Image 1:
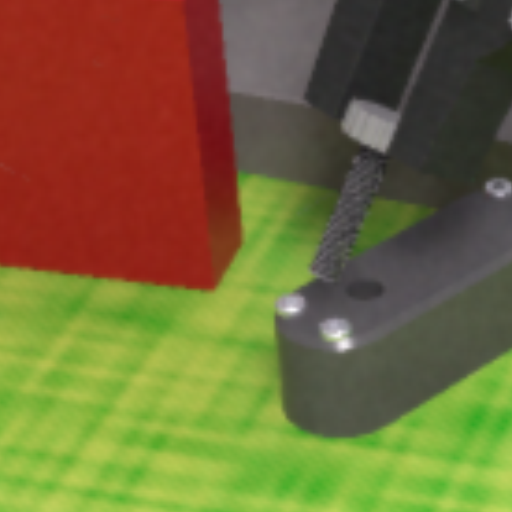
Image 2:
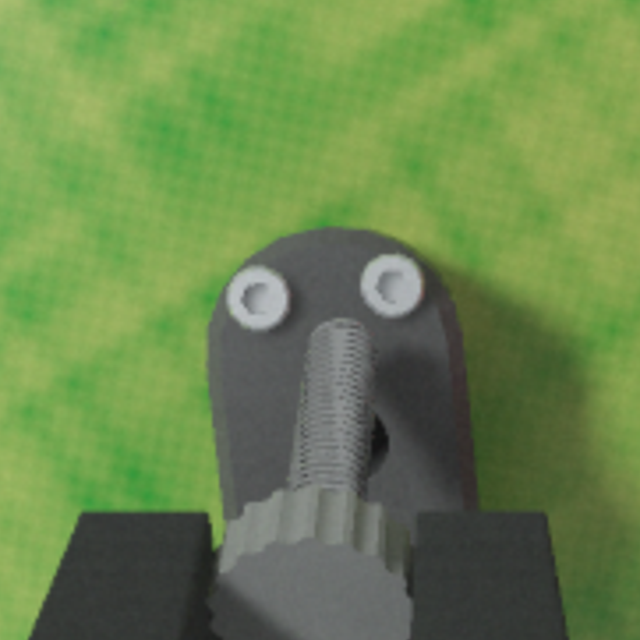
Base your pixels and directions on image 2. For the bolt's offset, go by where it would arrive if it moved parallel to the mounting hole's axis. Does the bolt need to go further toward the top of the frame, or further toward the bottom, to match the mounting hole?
Further toward the bottom

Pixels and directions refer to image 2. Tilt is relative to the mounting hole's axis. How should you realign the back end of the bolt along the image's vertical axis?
Tilt it up
